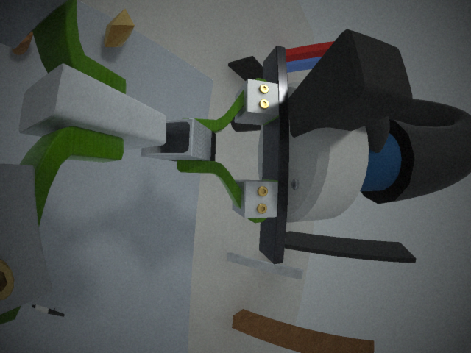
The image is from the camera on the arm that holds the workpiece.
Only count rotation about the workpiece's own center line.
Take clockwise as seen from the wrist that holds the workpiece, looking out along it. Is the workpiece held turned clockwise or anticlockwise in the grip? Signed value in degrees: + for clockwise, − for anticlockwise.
0
